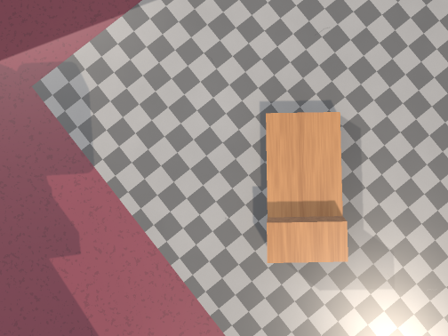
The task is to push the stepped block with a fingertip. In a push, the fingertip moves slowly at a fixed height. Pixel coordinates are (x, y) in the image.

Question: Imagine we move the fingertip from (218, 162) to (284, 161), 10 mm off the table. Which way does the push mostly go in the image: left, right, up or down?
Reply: right

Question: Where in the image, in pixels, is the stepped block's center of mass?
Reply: (304, 194)

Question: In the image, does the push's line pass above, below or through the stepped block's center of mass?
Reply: Above it

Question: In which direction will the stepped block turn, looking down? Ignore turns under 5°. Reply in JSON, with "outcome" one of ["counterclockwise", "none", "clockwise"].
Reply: {"outcome": "clockwise"}
